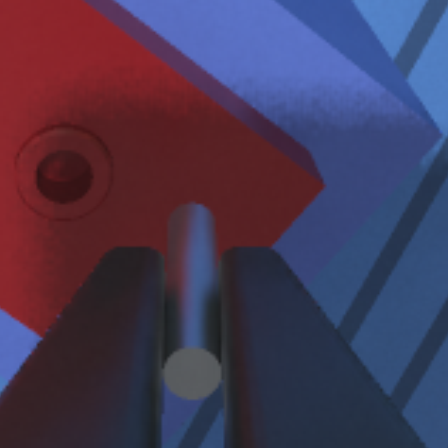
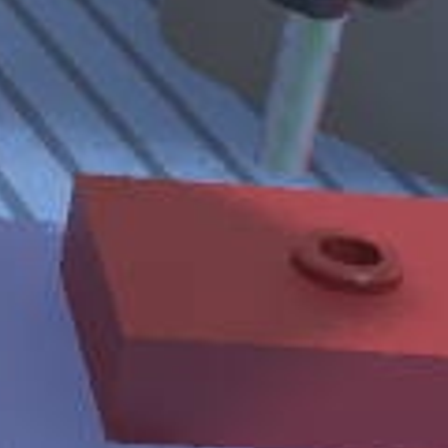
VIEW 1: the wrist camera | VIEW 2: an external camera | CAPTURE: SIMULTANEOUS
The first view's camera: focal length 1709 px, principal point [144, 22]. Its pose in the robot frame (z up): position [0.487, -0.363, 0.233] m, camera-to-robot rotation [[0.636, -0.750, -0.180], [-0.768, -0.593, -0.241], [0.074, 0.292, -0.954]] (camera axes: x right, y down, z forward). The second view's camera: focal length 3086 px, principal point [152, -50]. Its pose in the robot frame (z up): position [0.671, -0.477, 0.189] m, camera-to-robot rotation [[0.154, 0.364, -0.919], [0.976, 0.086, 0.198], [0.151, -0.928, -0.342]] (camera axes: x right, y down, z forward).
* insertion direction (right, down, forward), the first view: [-0.07, -0.29, 0.95]
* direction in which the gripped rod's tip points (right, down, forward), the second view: [-0.22, 0.94, 0.27]
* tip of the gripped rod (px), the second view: [279, 164]
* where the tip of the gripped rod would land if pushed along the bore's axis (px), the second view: [258, 279]
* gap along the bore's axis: 10.6 mm
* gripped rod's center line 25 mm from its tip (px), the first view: [192, 353]
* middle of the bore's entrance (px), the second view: [350, 251]
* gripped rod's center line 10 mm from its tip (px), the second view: [308, 50]
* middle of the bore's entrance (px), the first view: [64, 176]
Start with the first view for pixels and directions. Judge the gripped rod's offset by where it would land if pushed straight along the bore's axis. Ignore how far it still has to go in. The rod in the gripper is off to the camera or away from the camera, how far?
Away from the camera, 2.5 mm.
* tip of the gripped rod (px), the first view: [191, 225]
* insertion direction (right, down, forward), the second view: [-0.15, 0.93, 0.34]
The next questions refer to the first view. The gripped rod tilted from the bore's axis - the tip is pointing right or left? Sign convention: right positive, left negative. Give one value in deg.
6
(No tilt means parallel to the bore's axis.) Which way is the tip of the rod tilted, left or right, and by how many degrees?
Right, 6 degrees
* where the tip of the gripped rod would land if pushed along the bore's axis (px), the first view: [180, 181]
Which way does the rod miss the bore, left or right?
right
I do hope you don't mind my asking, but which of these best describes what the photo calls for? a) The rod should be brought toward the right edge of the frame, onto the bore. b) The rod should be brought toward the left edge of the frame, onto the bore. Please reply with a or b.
b
